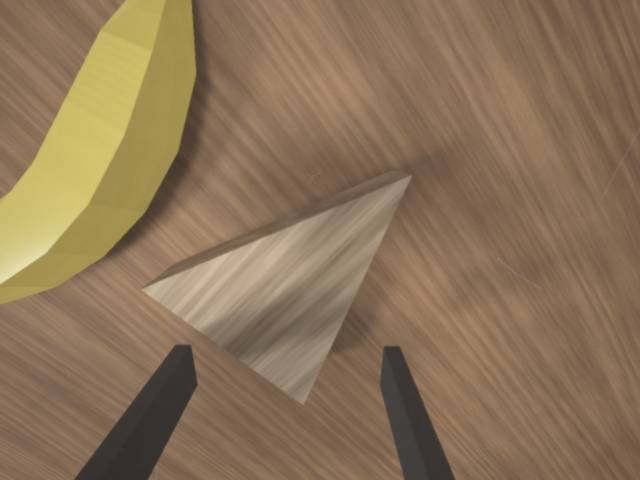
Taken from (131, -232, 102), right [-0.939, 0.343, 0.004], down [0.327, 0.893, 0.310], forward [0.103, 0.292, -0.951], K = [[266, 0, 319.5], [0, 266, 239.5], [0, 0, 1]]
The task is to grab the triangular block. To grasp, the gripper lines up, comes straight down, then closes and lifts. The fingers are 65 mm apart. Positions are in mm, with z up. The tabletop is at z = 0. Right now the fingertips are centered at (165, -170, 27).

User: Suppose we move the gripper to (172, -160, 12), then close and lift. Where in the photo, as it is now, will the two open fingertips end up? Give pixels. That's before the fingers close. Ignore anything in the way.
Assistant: (208, 358) and (363, 359)

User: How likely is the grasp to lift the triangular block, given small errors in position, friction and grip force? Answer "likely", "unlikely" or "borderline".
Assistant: borderline
